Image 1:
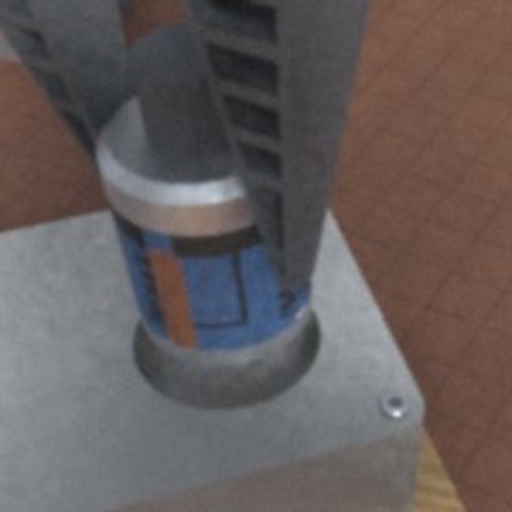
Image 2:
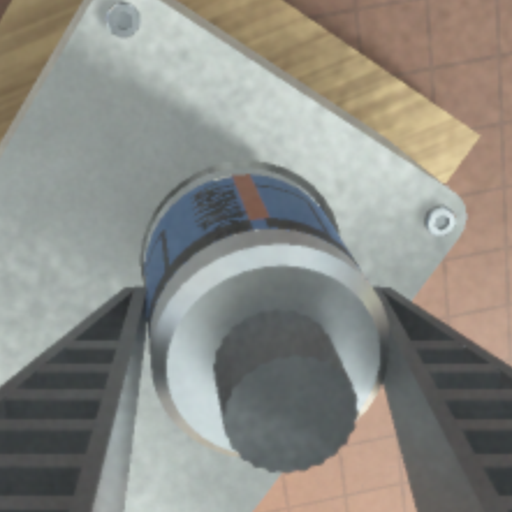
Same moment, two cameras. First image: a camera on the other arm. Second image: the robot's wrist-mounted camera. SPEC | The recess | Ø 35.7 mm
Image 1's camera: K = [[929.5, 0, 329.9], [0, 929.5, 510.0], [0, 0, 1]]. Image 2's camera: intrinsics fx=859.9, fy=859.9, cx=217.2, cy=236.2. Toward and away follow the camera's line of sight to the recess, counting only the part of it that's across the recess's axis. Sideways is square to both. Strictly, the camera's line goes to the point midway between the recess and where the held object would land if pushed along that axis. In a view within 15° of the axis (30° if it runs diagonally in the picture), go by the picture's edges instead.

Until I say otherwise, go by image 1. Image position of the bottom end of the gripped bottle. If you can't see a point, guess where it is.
[228, 310]

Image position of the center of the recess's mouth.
[226, 337]

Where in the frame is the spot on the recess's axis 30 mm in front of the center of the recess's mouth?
[206, 205]

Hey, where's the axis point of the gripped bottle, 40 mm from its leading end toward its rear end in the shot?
[194, 114]

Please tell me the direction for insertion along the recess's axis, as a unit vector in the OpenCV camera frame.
[0.02, 0.56, 0.83]

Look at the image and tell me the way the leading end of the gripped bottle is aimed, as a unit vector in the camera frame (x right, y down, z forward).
[0.04, 0.57, 0.82]

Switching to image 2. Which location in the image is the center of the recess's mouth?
[242, 258]

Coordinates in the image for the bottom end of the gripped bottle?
[238, 254]

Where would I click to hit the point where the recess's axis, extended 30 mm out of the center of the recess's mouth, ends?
[273, 337]

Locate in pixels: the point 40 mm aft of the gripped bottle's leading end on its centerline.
[277, 374]

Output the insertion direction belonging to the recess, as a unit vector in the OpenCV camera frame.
[-0.12, -0.35, 0.93]

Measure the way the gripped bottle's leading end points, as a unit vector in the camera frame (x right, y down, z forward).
[-0.10, -0.36, 0.93]

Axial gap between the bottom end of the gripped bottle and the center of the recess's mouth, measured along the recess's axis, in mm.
4.3 mm

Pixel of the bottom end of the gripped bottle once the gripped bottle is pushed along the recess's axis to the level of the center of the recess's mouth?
[234, 245]

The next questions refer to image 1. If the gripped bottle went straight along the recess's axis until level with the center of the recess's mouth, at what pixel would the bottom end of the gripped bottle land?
[230, 326]

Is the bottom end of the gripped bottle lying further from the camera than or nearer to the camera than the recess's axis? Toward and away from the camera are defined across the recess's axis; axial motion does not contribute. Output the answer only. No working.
Further

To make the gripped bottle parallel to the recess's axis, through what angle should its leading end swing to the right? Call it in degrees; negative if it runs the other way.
-1

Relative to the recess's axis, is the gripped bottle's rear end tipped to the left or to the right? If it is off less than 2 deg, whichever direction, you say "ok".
ok

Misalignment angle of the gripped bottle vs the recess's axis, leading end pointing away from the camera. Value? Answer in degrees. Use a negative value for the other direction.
-1
